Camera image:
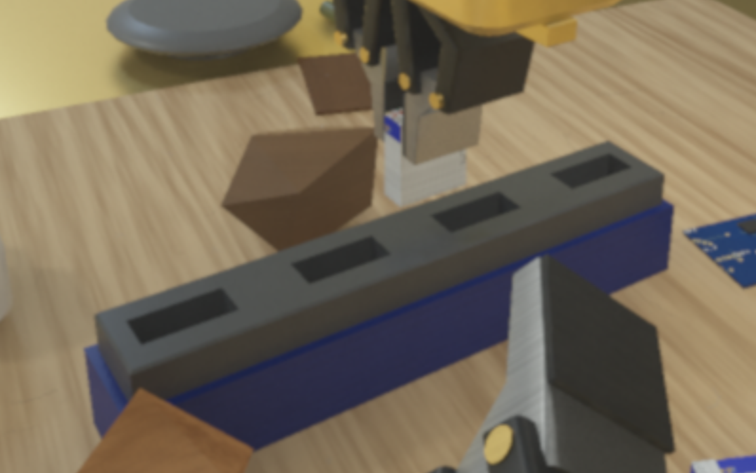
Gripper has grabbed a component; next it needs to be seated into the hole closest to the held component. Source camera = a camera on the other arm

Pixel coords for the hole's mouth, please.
(476, 211)
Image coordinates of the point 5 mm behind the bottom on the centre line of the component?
(426, 175)
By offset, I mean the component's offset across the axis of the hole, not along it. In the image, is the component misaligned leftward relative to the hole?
Yes
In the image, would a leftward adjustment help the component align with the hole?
No
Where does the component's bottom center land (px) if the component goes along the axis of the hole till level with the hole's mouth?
(425, 218)
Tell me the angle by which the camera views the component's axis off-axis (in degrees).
60°
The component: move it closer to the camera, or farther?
Farther
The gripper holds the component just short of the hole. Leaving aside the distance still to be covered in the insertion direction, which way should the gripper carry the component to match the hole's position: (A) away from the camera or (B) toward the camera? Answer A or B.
A
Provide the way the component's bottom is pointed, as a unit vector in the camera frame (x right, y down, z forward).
[-0.03, 0.93, 0.36]
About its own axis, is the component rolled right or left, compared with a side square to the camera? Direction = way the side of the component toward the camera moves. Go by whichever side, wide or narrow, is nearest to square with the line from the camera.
Right
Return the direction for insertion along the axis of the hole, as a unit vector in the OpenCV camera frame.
[-0.03, 0.93, 0.36]
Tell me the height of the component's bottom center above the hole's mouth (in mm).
10.3 mm
